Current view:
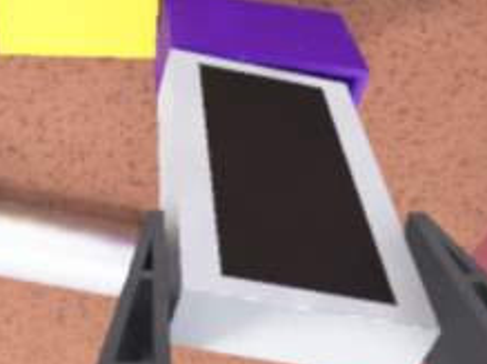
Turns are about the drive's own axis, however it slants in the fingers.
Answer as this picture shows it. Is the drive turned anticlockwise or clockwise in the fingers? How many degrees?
12° clockwise
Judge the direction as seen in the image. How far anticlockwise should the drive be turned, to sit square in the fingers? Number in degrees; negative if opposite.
12
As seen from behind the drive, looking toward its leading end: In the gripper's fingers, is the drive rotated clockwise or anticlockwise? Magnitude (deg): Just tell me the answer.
12° clockwise
